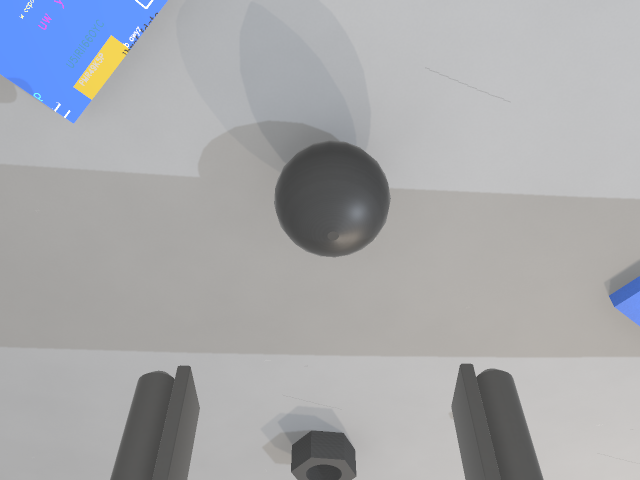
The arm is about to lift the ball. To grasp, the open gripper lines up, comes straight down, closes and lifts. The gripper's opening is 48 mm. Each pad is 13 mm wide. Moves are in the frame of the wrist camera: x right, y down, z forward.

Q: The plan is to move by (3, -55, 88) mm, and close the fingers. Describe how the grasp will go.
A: It slips out as the fingers close.

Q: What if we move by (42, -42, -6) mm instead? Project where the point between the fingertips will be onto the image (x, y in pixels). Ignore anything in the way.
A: (564, 153)

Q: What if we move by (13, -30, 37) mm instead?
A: (377, 228)
